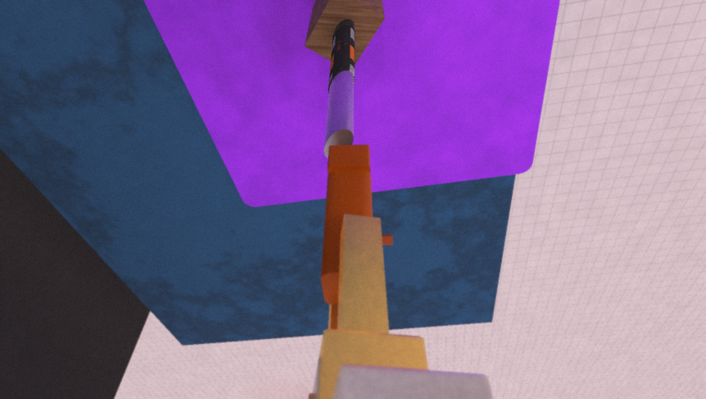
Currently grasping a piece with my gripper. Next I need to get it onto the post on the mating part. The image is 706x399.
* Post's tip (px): (338, 144)
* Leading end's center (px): (350, 166)
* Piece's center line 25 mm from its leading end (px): (349, 207)
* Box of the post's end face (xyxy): [324, 129, 353, 159]
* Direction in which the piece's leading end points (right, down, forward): [0.00, -0.74, 0.68]
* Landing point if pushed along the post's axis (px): (350, 156)

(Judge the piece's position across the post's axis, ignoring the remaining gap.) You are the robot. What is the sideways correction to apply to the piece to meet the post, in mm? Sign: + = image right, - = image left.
-5.5 mm

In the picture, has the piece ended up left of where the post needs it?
No

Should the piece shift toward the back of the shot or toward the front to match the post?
Toward the front

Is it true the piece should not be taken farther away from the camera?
Yes

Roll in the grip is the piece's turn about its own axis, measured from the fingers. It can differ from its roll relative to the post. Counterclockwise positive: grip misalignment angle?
+10°

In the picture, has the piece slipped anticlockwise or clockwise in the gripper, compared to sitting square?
anticlockwise

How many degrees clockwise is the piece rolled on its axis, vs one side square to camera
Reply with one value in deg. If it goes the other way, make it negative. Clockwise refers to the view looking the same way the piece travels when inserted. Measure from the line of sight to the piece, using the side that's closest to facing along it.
-3

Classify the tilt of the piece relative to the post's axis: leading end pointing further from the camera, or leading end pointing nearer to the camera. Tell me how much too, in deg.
Nearer, 4°

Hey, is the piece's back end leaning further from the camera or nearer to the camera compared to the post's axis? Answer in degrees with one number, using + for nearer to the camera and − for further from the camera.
-4

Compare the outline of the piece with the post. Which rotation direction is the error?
Counterclockwise

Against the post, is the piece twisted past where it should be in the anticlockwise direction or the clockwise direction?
anticlockwise
